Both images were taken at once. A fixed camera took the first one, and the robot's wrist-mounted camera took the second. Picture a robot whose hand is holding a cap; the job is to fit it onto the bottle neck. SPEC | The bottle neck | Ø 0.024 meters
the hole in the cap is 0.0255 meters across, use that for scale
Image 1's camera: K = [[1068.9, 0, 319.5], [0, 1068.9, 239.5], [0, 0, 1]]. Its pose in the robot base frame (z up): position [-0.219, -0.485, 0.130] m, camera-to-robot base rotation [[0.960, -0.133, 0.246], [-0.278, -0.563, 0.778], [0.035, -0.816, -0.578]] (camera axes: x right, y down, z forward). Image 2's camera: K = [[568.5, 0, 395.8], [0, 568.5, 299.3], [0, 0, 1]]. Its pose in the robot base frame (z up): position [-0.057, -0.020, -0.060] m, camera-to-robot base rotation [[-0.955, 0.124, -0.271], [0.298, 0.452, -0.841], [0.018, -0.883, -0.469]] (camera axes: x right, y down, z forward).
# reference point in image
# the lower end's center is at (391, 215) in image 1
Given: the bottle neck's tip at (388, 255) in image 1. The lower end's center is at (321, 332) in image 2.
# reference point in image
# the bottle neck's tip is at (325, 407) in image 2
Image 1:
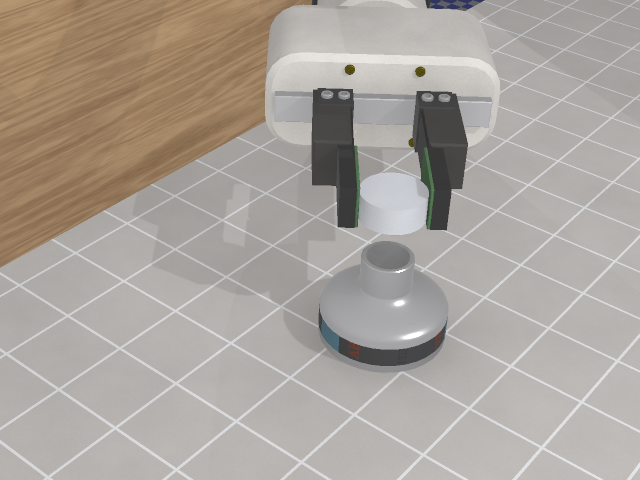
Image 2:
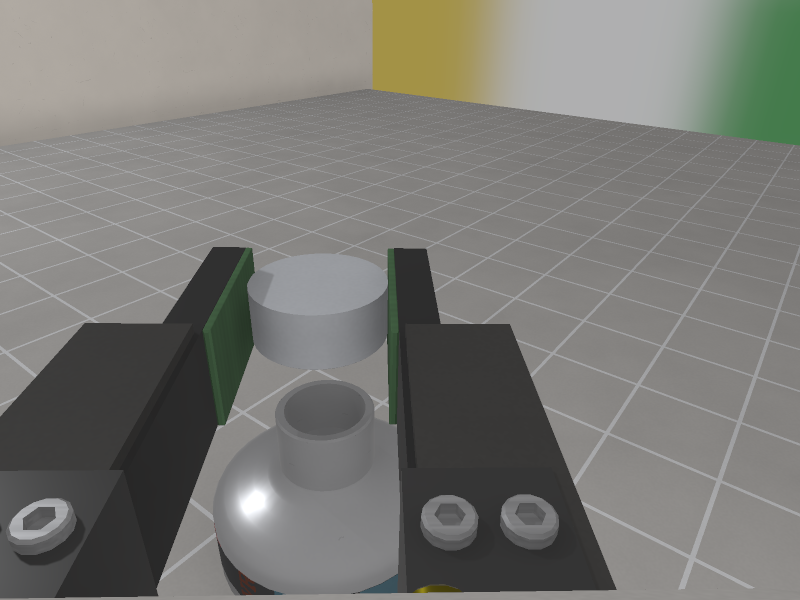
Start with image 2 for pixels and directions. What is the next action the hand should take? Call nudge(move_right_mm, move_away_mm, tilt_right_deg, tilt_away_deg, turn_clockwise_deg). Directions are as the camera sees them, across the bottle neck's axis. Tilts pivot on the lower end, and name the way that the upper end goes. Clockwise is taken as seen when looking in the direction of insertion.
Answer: nudge(0.0, 0.0, 0, 0, 0)
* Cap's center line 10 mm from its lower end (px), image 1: (393, 196)
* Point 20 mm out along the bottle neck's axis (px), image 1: (391, 218)
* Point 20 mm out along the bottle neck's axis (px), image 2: (321, 337)
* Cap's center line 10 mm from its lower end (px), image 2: (319, 292)
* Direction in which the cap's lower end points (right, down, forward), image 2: [-0.02, 0.88, 0.47]
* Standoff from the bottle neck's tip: 21.4 mm
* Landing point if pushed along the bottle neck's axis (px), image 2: (325, 407)
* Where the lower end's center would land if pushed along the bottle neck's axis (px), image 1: (388, 255)
